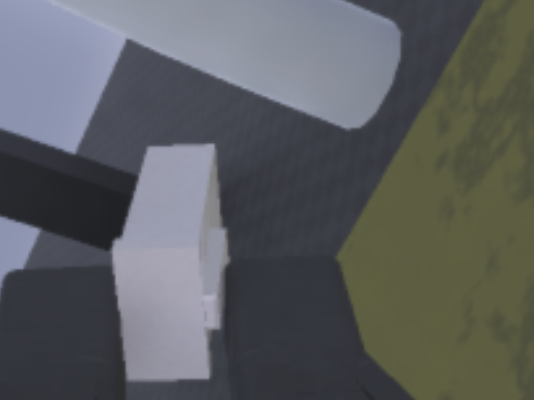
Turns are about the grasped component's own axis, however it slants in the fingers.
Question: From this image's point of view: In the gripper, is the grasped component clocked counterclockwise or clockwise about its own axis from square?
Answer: counterclockwise
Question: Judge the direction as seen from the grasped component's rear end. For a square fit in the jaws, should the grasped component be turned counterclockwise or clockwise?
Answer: clockwise
